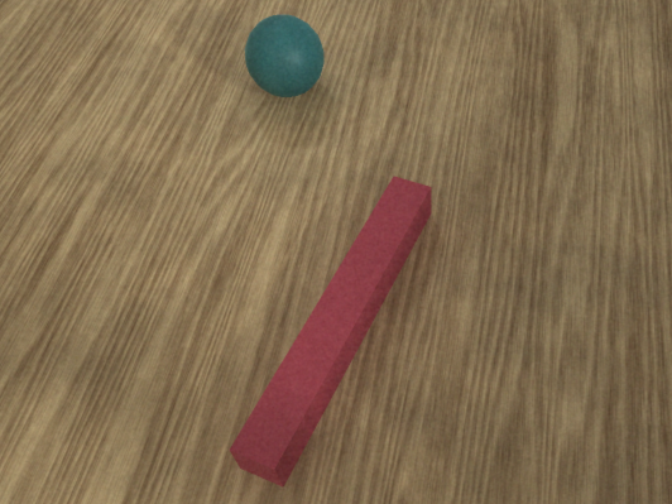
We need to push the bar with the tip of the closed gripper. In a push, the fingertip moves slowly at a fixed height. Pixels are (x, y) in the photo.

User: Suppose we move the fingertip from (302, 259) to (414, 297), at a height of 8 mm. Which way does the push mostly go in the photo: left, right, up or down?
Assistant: right

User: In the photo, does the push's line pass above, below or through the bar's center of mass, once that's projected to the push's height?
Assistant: Above it

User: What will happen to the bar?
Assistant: It slides, and turns clockwise by about 30° (seen from above).
